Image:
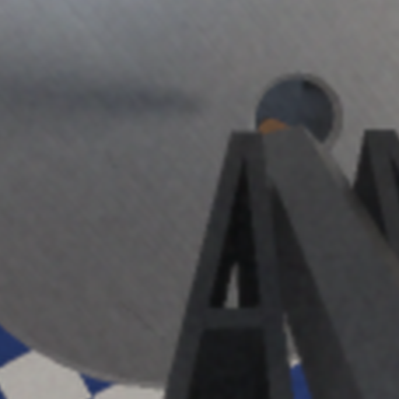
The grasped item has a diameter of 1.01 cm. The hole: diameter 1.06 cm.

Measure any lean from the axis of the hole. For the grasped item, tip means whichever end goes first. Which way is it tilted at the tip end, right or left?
right
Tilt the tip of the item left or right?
Left
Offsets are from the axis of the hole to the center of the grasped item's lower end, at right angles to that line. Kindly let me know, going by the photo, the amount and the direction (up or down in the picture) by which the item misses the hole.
Up, 1.6 mm
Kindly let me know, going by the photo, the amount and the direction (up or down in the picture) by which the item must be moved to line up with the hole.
Down, 1.6 mm
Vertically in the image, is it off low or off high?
High
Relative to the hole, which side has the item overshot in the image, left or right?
Left
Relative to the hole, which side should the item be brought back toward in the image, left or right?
Right
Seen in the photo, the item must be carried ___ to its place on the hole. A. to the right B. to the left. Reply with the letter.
A
